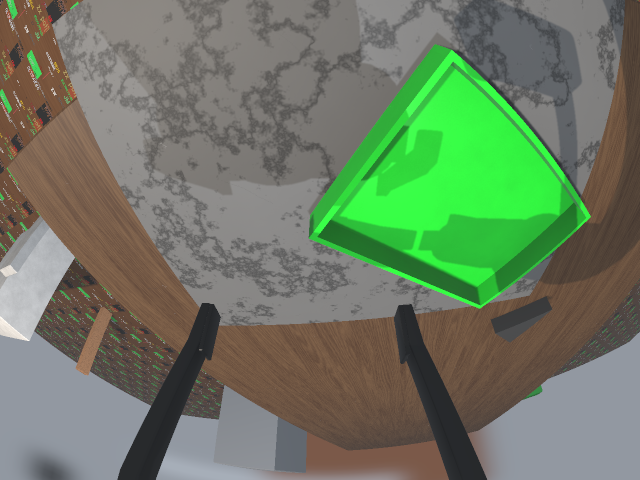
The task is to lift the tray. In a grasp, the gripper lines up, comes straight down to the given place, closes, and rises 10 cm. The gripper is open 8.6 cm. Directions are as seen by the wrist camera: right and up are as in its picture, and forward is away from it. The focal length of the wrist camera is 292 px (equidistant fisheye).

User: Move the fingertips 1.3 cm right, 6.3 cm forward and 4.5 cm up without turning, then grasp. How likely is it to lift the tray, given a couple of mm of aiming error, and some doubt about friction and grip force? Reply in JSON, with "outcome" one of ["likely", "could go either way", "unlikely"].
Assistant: {"outcome": "likely"}

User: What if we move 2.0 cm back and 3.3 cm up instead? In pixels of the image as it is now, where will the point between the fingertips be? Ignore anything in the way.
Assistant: [301, 244]

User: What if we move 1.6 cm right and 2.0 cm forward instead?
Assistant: [337, 303]

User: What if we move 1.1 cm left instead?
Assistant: [281, 312]

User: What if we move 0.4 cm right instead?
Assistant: [312, 313]

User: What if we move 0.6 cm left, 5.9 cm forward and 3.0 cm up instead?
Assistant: [300, 246]

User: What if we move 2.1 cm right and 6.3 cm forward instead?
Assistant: [340, 290]

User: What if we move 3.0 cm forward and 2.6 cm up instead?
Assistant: [307, 255]

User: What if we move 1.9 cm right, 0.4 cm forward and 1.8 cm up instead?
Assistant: [344, 273]
